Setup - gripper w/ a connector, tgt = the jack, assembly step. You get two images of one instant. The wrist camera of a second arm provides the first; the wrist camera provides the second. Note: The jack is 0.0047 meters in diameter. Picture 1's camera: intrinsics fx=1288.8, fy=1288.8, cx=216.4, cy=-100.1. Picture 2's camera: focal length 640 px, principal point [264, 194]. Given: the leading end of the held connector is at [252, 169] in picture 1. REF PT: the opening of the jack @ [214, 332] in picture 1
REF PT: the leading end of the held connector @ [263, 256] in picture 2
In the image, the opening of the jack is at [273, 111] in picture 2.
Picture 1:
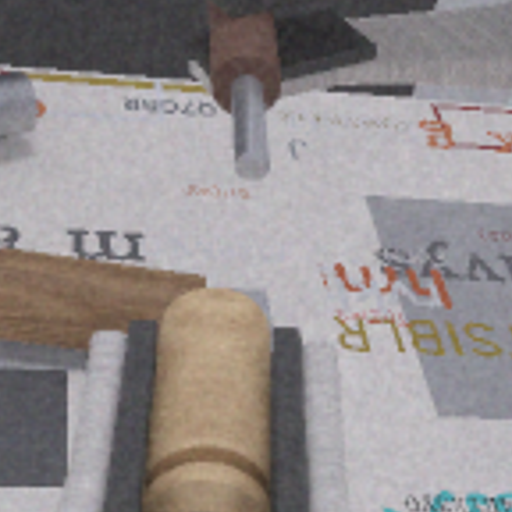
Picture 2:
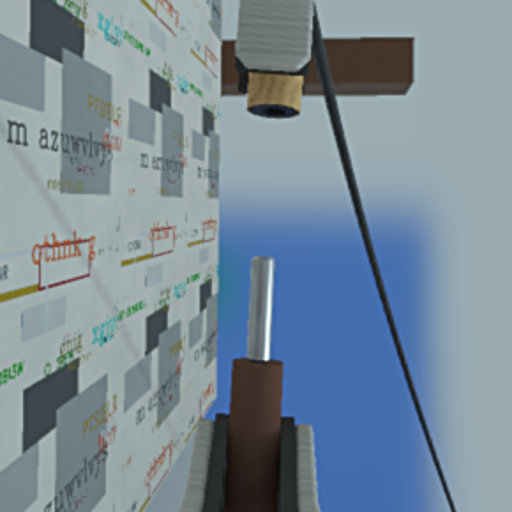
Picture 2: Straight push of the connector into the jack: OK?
No. Tilt the connector's rear end 3° nearer to the camera, pivoting on its tip. Move the connector 3.3 mm further from the camera. Then guide it straight in.
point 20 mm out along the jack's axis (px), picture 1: [221, 205]
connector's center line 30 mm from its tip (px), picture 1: [242, 40]
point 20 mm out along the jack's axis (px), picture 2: [266, 218]
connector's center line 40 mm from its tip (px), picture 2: [251, 494]
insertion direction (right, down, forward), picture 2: [0.07, -0.99, 0.15]
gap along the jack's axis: 27.1 mm
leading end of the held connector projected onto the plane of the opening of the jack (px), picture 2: [273, 106]
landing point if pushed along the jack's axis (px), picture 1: [251, 334]
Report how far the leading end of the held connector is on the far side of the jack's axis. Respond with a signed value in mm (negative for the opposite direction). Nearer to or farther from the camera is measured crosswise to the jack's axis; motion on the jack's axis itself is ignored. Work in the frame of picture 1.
0.1
